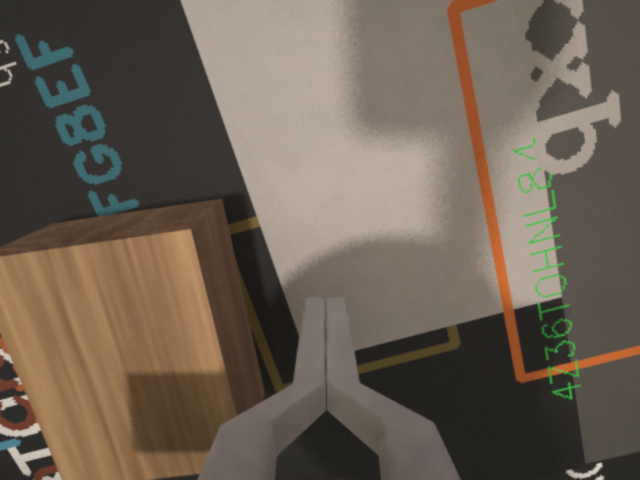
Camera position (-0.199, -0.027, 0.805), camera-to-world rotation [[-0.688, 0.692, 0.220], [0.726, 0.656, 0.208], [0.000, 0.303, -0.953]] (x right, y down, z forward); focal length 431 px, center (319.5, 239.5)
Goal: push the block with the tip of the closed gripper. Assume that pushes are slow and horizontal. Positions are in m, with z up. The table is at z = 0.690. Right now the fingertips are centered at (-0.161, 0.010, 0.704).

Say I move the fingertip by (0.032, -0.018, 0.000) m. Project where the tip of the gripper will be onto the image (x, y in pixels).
(195, 351)

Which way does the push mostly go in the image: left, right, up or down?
left

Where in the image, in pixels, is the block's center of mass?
(146, 339)

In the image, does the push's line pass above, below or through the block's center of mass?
Below it

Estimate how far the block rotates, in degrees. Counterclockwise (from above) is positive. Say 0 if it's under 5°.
-20

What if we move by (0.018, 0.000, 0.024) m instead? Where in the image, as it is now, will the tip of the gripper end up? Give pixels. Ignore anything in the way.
(268, 421)

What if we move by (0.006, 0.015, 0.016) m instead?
(355, 401)
